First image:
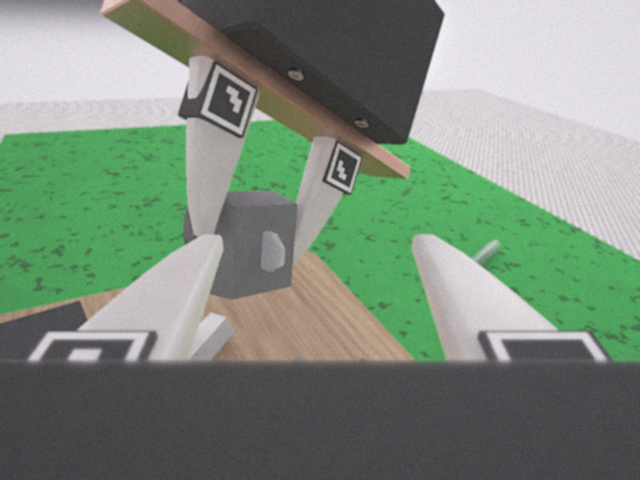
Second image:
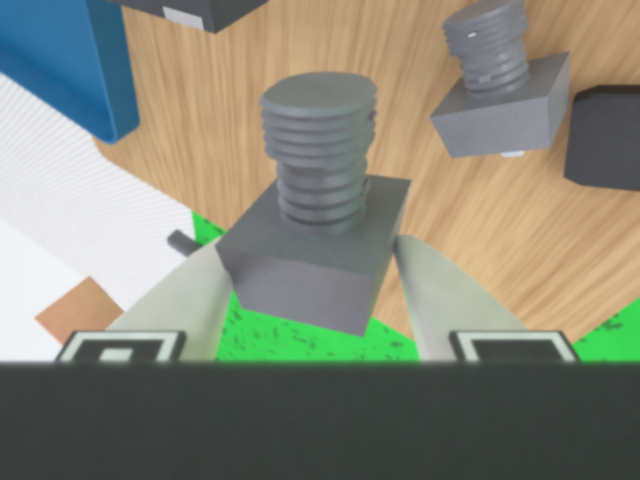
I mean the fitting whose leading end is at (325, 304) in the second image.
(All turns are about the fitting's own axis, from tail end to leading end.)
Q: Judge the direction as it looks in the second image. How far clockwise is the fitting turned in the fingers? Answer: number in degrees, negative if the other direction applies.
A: 20

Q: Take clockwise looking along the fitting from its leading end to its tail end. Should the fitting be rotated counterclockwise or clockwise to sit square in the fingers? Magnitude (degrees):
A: 20° clockwise

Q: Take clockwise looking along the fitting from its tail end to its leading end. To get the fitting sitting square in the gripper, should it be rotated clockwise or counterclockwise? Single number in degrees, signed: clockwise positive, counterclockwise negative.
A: -20

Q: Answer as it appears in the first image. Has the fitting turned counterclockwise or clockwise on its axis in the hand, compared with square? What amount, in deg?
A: 20° counterclockwise
